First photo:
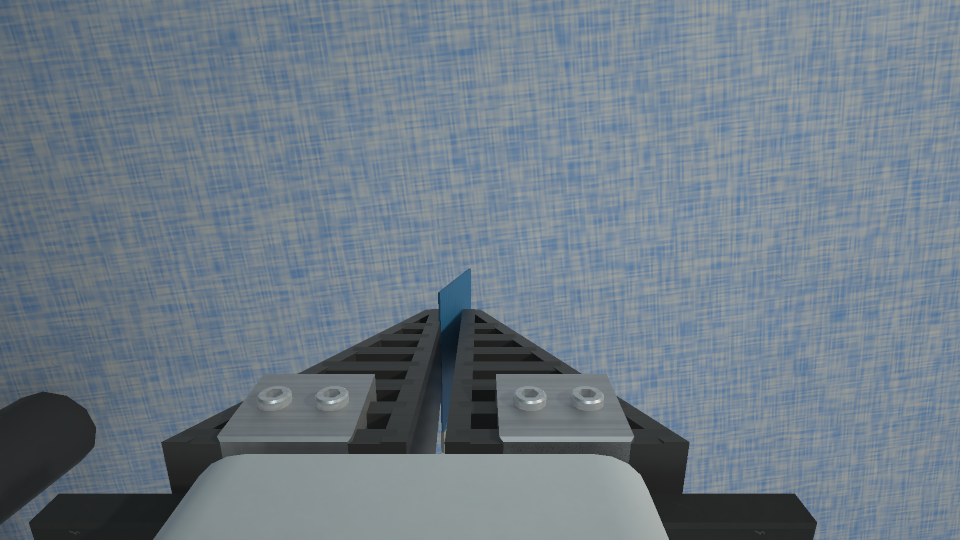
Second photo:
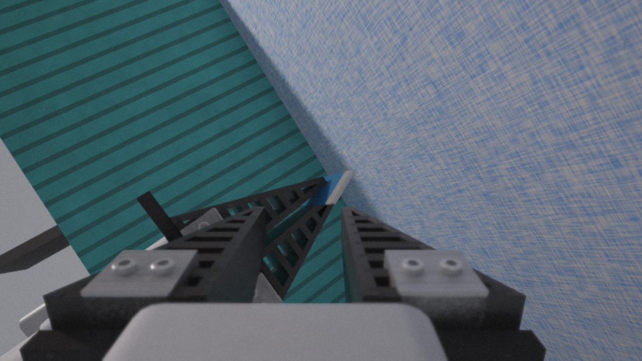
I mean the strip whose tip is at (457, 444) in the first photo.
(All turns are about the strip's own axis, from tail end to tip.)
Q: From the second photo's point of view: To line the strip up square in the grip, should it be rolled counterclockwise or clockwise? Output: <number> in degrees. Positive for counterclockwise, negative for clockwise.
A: -20
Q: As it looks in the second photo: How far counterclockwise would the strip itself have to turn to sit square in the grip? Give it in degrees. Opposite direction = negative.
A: -20
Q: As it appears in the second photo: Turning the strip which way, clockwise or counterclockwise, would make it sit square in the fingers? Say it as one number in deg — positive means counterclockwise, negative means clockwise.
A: -20
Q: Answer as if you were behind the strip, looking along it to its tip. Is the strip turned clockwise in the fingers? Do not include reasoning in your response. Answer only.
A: yes
